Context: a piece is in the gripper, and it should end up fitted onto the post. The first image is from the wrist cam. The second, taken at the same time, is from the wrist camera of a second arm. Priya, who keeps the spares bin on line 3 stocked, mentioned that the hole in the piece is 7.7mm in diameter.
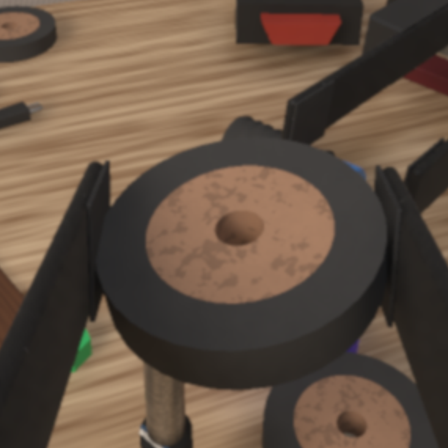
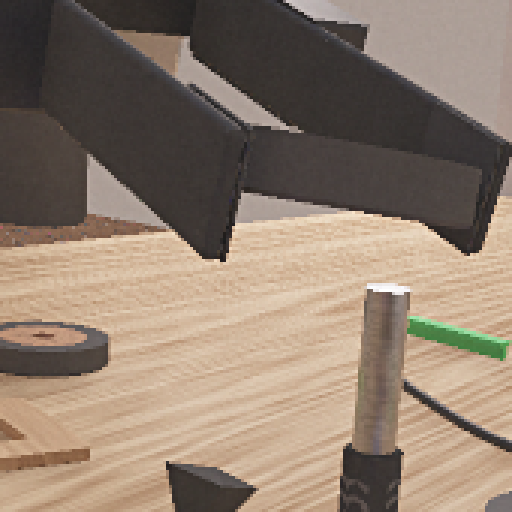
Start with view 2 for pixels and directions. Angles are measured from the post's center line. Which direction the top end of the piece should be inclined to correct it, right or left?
It should be inclined to the left.
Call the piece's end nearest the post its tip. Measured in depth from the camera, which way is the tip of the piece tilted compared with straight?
Toward the camera
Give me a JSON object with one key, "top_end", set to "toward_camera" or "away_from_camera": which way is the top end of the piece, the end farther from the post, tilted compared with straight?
{"top_end": "away_from_camera"}
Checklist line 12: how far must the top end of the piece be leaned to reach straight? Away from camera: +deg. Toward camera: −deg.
-7°
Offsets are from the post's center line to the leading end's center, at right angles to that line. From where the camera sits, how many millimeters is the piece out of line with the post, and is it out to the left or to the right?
10.8 mm, to the left
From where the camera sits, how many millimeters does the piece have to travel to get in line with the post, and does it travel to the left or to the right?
10.8 mm, to the right
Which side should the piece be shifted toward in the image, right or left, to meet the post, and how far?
Right, 10.8 mm
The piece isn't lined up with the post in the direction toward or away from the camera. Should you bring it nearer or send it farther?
Farther
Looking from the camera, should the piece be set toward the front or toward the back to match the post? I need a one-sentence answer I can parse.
It should be set toward the back.
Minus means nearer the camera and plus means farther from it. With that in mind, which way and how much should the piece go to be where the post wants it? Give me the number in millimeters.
+8.5 mm
